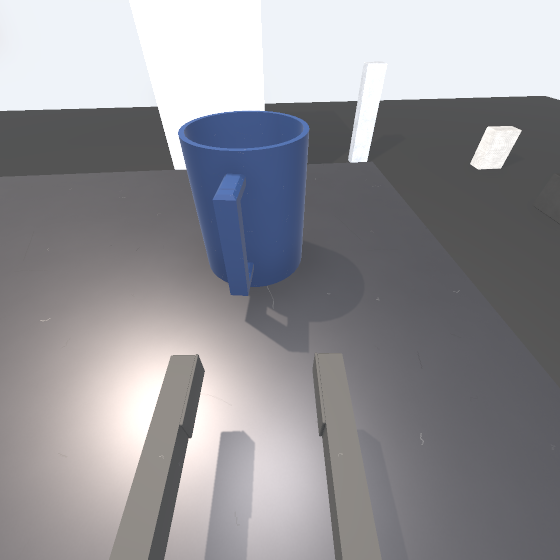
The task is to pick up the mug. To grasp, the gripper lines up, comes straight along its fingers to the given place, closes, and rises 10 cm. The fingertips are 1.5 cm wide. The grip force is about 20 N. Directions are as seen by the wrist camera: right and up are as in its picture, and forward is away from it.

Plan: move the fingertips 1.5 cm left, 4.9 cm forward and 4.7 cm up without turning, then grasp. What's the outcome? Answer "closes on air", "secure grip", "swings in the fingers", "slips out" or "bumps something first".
secure grip

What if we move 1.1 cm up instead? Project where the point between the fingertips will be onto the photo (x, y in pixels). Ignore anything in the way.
[257, 338]

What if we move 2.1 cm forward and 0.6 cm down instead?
[260, 361]

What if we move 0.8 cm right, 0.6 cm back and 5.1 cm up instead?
[274, 246]
